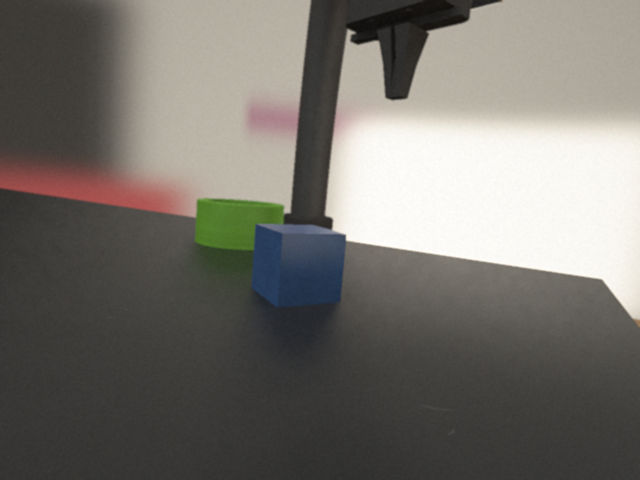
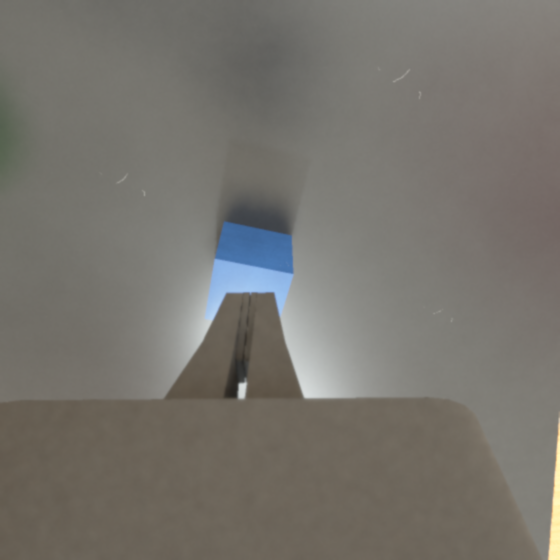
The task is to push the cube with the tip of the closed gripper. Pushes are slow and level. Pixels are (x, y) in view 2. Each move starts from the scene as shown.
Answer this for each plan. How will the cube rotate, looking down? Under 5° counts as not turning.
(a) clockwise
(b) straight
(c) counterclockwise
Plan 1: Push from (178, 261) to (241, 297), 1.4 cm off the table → c
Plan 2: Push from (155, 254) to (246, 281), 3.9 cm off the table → a
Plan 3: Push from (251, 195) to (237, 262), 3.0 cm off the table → c
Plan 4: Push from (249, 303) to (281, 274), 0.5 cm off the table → c
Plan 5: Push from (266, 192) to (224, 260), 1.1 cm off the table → c
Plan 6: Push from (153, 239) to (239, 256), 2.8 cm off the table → a
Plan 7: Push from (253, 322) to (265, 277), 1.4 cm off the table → c
